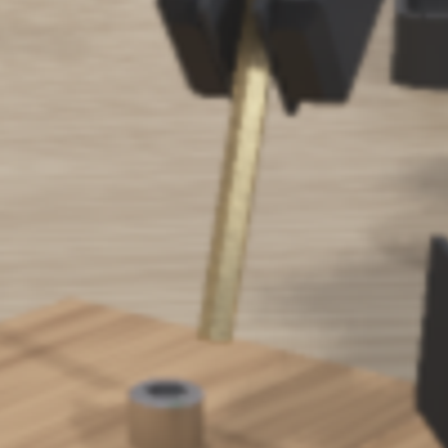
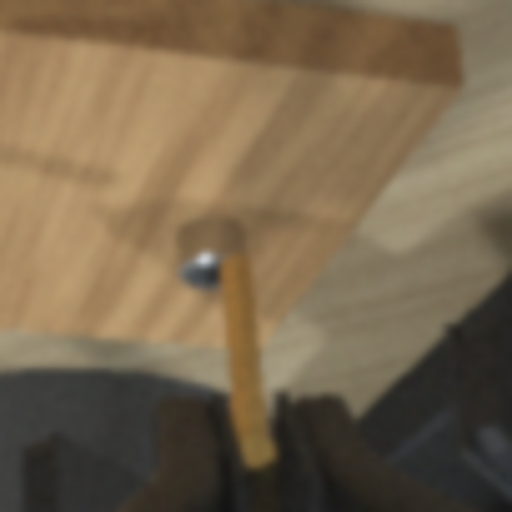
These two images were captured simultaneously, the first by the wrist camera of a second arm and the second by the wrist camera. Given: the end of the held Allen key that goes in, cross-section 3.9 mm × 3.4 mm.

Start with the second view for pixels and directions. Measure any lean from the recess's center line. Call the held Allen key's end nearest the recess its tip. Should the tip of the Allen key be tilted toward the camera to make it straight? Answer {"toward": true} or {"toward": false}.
{"toward": true}

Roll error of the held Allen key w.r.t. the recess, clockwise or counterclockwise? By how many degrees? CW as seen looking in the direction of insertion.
Hard to tell from this view: somewhere between 9° counterclockwise and 70° counterclockwise. I'd look again from closer, or from another side.

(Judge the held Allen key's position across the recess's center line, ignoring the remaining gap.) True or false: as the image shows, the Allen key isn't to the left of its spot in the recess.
True

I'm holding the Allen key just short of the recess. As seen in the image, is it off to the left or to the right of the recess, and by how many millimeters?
To the right, 3 mm

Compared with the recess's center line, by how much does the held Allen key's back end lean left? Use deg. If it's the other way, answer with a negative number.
-1

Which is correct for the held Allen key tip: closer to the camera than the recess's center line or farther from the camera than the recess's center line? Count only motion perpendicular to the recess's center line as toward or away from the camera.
Closer

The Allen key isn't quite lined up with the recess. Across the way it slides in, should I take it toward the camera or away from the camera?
away
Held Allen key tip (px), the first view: (214, 342)
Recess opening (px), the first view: (166, 390)
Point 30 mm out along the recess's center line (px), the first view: (171, 104)
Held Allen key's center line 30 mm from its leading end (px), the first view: (255, 64)
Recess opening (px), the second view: (212, 275)
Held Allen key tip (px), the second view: (235, 265)
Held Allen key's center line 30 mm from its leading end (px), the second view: (254, 465)
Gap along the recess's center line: 3 mm
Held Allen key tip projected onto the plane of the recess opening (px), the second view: (234, 241)
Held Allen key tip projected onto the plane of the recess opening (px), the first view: (213, 369)
